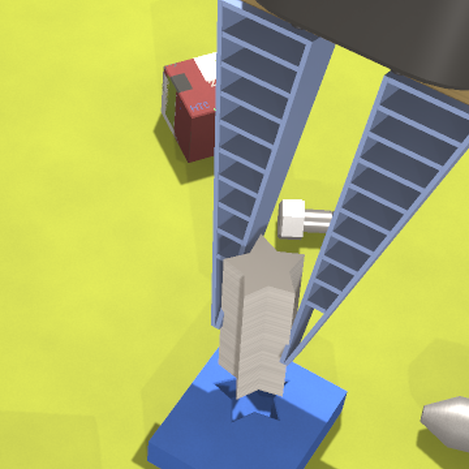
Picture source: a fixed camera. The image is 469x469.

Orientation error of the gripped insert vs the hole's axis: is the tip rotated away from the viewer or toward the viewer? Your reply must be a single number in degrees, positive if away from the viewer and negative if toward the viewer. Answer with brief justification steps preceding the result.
Tip at [256, 371]
50 mm back along its center line: [263, 291]
If it were straight, that would be at [269, 294]
The difference has a component of 2.5 px away from the viewer
At about 2.36 px/mm, that's 2.5 / 2.36 = 1.1 mm
Its back end leans asin(1.1 / 50) = 1° that way, so its tip points toward the viewer
Answer: -1
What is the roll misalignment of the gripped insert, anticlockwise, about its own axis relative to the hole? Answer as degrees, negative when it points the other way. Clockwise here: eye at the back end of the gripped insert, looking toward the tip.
0
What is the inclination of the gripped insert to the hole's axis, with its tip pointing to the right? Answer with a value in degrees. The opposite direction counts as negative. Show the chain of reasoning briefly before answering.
Tip at [256, 371]
50 mm back along its center line: [263, 291]
If it were straight, that would be at [269, 294]
The difference has a component of 6.7 px to the left
At about 2.91 px/mm, that's 6.7 / 2.91 = 2.3 mm
Its back end leans asin(2.3 / 50) = 3° that way, so its tip points to the right
Answer: 3
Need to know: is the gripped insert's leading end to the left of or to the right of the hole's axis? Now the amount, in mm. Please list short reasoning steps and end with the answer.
Tip at [256, 371], hole at [252, 392]
Gap along the axis ≈ 15.2 mm
Pushed straight in, it lands at [252, 392]
Its miss has a component of 0.0 px to the left
Scale that way ≈ 2.62 px/mm
Offset = 0.0 / 2.62 = 0.0 mm
Answer: 0.0 mm
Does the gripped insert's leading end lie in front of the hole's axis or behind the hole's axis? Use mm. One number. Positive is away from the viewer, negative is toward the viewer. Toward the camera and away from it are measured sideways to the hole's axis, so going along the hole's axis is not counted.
0.0
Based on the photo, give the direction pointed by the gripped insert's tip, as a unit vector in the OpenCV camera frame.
[0.01, 0.57, 0.82]
